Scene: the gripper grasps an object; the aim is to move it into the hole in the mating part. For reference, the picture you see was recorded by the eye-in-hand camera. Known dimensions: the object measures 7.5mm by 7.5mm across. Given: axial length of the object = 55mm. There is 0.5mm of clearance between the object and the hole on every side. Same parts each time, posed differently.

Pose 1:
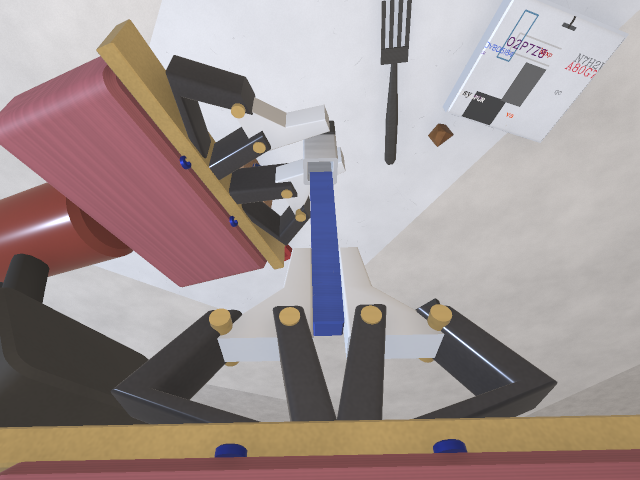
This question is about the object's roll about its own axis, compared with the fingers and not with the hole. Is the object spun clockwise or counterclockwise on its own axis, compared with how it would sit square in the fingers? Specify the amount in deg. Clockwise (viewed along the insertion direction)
0.0°

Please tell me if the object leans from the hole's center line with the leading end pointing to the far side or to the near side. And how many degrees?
0.0°

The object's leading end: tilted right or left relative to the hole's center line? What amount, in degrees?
0.0°

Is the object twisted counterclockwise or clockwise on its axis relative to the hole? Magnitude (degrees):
0.0°

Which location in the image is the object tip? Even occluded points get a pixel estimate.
(320, 179)

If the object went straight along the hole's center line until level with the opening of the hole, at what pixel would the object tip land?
(320, 171)

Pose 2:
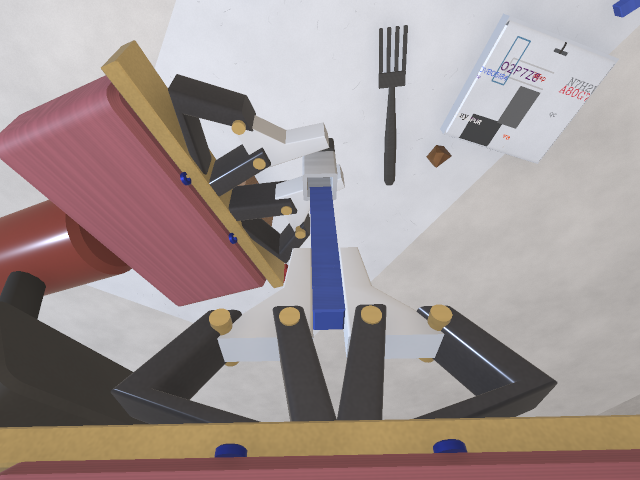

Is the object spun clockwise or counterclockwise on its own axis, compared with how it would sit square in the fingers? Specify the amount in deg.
0.0°

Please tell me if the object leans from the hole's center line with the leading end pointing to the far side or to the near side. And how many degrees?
far side, 7.6°

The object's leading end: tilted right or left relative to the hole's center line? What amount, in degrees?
left, 0.5°

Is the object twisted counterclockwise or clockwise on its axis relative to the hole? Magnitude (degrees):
0.0°

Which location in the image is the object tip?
(320, 195)

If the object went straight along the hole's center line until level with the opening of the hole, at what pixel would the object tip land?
(320, 194)

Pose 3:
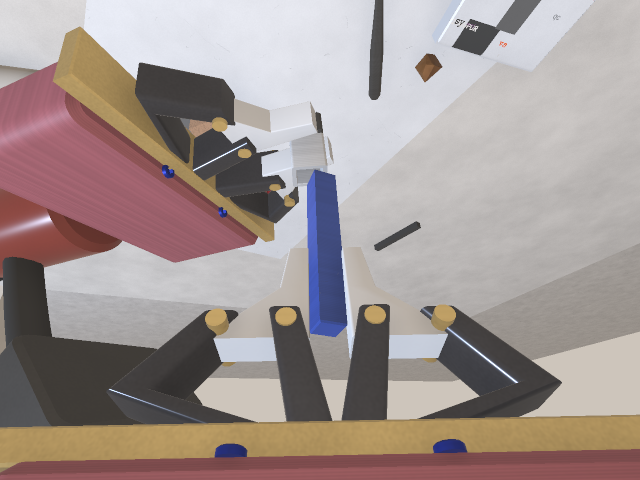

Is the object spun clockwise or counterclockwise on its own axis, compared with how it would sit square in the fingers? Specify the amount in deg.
clockwise, 21.2°

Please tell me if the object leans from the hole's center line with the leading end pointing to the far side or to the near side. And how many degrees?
far side, 16.1°

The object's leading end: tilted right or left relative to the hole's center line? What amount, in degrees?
right, 2.9°

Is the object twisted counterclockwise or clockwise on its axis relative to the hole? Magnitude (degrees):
clockwise, 21.2°

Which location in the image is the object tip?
(320, 179)

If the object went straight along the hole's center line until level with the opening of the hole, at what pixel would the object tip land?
(320, 175)

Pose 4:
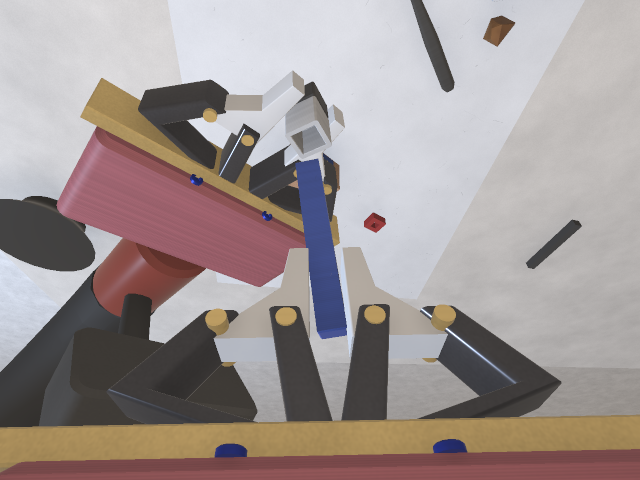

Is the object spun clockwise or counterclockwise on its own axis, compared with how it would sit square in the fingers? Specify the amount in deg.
counterclockwise, 8.6°

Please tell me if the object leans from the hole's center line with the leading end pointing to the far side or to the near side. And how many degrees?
near side, 7.2°

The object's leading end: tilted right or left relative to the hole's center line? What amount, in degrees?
left, 3.9°

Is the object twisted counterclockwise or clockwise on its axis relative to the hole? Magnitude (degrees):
clockwise, 17.6°

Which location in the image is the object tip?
(308, 167)

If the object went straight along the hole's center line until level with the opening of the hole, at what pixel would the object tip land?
(307, 152)

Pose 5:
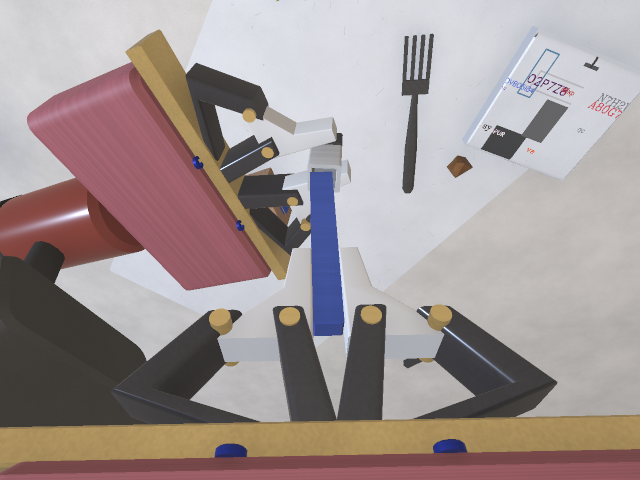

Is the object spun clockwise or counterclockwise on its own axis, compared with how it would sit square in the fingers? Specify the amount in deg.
0.0°

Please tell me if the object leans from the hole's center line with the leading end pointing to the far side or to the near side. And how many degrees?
near side, 5.1°

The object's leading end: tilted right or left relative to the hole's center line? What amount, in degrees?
left, 6.2°

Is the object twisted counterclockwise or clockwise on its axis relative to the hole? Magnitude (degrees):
0.0°

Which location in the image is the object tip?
(320, 179)

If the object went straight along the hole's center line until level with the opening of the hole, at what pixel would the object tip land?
(321, 170)

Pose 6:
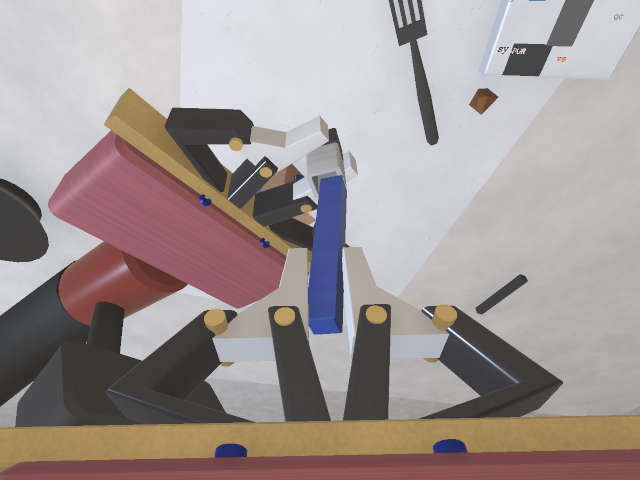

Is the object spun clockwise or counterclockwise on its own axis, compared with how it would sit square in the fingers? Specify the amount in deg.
counterclockwise, 16.2°

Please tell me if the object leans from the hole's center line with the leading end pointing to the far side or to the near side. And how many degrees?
far side, 4.7°

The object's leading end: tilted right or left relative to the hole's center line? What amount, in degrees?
right, 5.7°

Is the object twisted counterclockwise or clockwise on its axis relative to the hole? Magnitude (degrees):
counterclockwise, 0.3°

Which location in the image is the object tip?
(333, 184)

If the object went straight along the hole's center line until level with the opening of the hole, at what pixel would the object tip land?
(333, 183)

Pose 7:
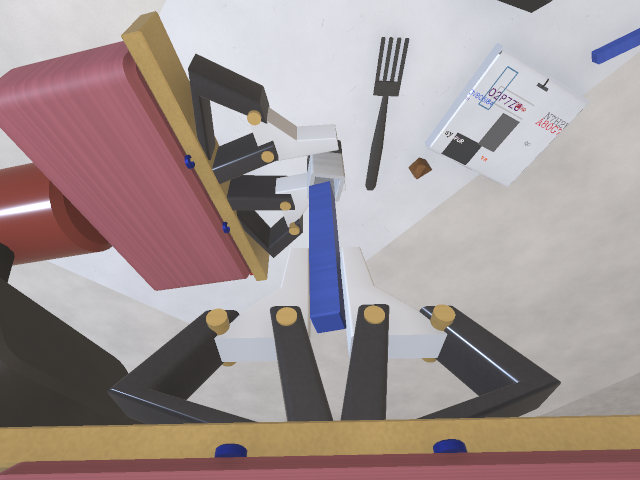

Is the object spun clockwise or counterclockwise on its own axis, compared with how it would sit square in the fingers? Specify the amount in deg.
counterclockwise, 15.0°

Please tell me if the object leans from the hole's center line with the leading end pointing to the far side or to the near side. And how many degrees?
far side, 5.8°

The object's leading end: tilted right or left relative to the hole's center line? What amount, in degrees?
0.0°

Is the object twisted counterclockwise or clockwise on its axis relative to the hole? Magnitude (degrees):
counterclockwise, 23.8°

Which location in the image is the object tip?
(321, 191)

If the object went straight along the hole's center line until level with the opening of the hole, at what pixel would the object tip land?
(321, 188)

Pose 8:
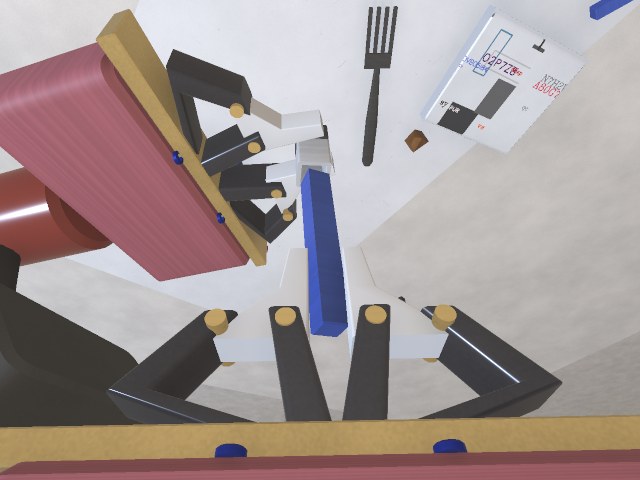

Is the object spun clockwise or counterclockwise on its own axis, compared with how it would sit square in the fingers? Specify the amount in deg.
clockwise, 22.7°

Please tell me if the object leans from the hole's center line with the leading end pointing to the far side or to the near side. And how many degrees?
near side, 0.1°

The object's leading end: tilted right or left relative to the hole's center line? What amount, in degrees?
left, 1.0°

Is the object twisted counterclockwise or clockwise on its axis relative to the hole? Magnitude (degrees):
clockwise, 17.0°

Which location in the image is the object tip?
(314, 178)

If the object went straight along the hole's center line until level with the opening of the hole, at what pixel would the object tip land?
(313, 166)
